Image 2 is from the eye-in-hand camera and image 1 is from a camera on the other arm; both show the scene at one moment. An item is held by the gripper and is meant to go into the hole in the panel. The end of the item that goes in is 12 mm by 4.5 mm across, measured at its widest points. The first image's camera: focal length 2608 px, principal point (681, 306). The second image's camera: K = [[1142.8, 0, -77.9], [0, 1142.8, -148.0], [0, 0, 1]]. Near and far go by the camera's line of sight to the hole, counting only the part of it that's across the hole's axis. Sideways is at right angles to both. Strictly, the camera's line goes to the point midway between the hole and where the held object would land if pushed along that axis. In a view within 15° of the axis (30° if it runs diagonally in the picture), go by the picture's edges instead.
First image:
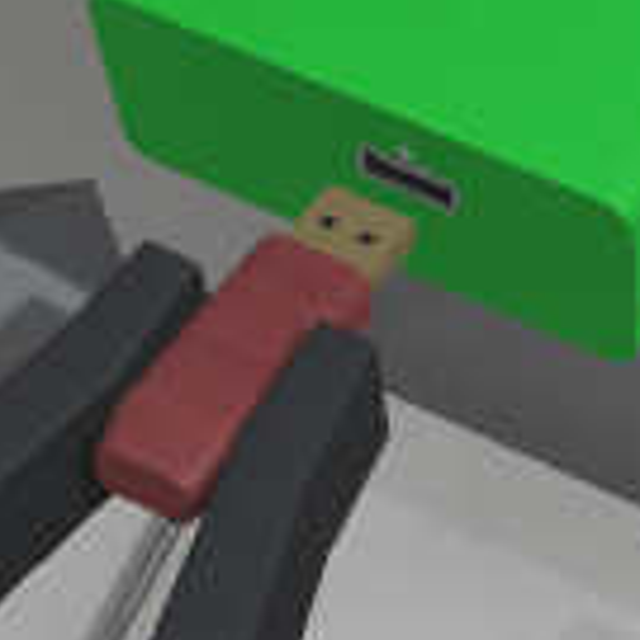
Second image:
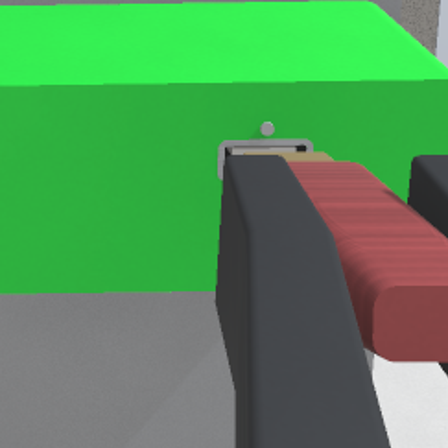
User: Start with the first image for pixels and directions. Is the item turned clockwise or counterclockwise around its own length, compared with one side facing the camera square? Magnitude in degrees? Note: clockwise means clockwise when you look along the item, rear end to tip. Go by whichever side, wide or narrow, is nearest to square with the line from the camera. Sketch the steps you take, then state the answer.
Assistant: Across its tip, its midline runs from (329, 194) to (415, 232)
Square to the camera, that would run from (333, 181) to (411, 245)
So it's rolled about 25° counterclockwise
Final answer: counterclockwise, 25°
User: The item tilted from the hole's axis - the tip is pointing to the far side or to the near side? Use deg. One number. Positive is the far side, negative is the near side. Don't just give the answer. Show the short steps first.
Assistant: Tip at (372, 213)
30 mm back along its center line: (234, 378)
If it were straight, that would be at (237, 402)
The difference has a component of 15.0 px to the near side
At about 3.4 px/mm, that's 15.0 / 3.4 = 4.4 mm
Its rear end leans asin(4.4 / 30) = 8° that way, so its tip points to the far side
Final answer: 8
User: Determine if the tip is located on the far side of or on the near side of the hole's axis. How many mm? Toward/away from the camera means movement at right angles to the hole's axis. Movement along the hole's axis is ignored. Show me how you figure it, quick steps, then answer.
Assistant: The first image: tip at (372, 213), hole at (408, 179)
The second image: tip at (284, 167), hole at (265, 160)
Let g be the gap along the axis, d the offset away from the first image's camera, and s the offset to the right in the first image
s ≈ -1.2 mm
In the first image it looks 5.9 mm out along the axis: 0.88 g + 0.48 d = 5.9
In the second image it looks 1.7 mm across the axis (right is positive): -0.82 d + 0.57 s = 1.7
Solving: g = 8.3 mm, d = -2.9 mm
Final answer: near side, 2.9 mm
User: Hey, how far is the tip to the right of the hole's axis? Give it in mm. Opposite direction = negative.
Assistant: -1.2
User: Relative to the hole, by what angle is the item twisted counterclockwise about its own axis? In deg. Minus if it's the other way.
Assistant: -1
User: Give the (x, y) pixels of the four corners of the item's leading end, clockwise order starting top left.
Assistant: (329, 181), (416, 219), (415, 245), (329, 207)
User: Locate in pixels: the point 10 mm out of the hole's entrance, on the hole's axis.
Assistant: (366, 238)
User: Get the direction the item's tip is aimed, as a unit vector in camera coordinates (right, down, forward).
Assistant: [0.44, -0.65, 0.62]
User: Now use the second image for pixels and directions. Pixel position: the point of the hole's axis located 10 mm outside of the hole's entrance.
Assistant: (285, 193)
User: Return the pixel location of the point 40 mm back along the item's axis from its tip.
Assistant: (400, 290)
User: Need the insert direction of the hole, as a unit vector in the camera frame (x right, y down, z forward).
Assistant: [0.00, -0.21, 0.98]
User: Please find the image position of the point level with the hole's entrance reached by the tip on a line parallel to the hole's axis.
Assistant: (266, 140)
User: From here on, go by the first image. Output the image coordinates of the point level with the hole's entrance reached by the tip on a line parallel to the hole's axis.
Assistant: (407, 164)
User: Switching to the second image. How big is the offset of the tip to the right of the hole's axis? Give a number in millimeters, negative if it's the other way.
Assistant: 1.8
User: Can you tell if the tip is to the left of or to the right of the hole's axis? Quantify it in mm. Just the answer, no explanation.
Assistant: right, 1.8 mm
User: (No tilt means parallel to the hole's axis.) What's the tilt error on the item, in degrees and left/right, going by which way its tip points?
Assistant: 5° left
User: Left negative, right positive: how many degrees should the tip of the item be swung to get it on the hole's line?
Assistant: 5°
